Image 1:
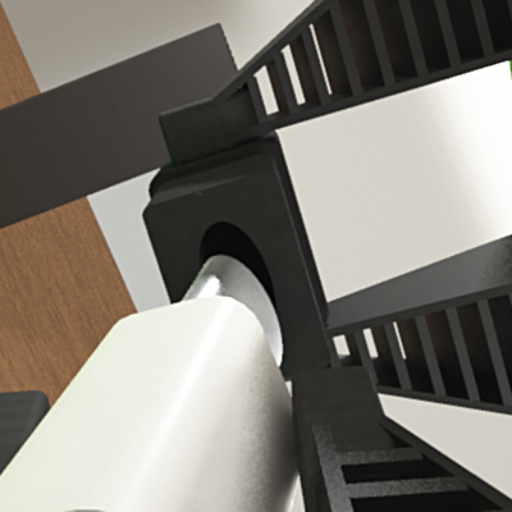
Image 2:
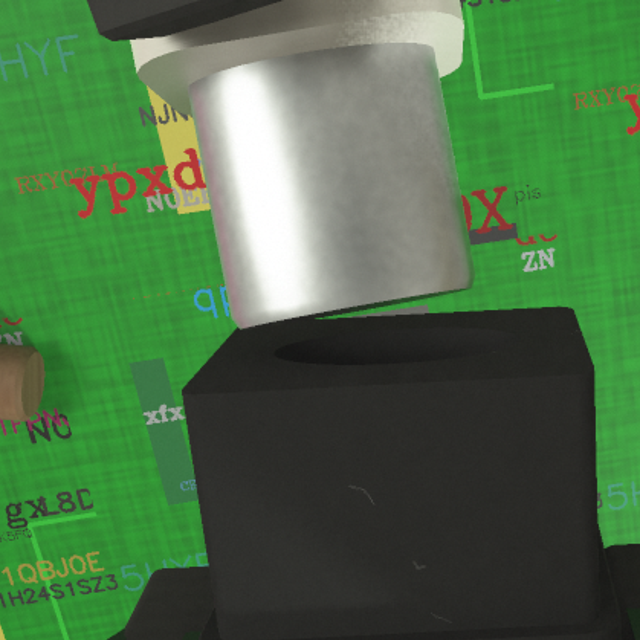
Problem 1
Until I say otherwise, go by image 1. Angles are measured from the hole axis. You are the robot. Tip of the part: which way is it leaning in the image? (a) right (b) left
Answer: a
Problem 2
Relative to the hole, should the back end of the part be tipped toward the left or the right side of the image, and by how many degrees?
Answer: Toward the right side, 12 degrees
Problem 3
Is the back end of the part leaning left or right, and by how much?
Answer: Left, 12°
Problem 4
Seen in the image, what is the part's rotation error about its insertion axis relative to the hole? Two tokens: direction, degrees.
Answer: anticlockwise 4
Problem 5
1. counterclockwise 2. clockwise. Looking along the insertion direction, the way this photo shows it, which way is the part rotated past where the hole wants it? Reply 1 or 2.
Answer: 1
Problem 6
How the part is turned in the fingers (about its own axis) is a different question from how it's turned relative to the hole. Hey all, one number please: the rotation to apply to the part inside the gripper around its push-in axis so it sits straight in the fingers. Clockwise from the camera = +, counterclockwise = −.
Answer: 18°
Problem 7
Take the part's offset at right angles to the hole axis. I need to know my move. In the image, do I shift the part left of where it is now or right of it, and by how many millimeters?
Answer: Left of it, 0.9 mm
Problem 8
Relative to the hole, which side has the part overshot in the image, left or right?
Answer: Right
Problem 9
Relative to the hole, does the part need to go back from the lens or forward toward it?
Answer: Forward toward the lens, 2.6 mm.
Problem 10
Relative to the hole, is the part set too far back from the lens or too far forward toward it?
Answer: Too far back from the lens, 2.6 mm.
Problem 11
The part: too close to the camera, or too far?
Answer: Too far
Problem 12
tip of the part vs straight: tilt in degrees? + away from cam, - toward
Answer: -12°
